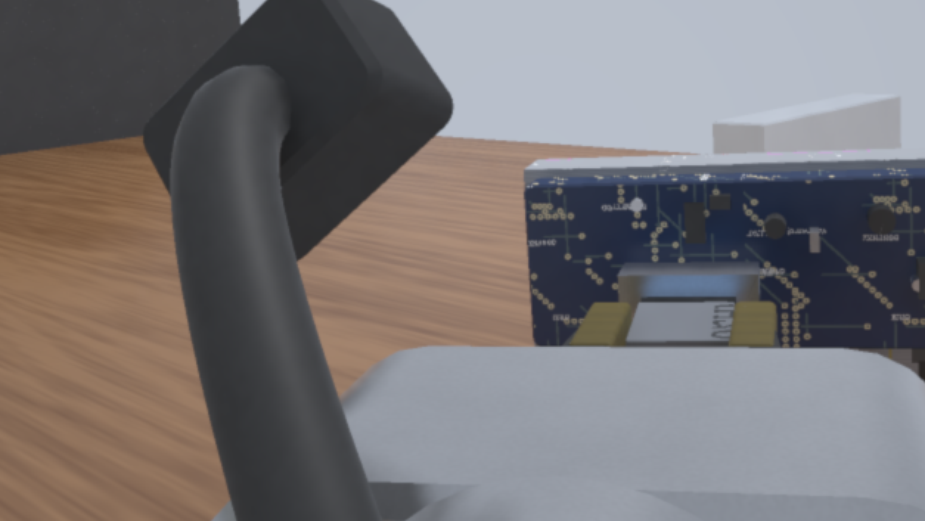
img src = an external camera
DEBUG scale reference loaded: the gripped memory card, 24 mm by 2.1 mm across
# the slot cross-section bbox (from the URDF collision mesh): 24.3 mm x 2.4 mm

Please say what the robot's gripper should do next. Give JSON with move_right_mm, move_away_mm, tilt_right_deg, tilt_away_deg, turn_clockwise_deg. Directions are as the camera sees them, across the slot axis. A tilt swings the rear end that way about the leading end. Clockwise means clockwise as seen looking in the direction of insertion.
{"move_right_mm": 0.0, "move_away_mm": 0.0, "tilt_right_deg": -2, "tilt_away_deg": 1, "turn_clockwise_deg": 0}
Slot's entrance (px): (688, 301)
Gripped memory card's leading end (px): (686, 306)
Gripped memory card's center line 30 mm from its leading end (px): (679, 342)
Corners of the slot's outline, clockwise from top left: (640, 297), (735, 296), (736, 305), (641, 306)
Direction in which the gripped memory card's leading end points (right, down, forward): [0.18, -0.16, 0.97]
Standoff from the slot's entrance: 4.4 mm
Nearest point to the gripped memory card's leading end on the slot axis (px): (686, 306)
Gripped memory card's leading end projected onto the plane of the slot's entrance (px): (687, 301)
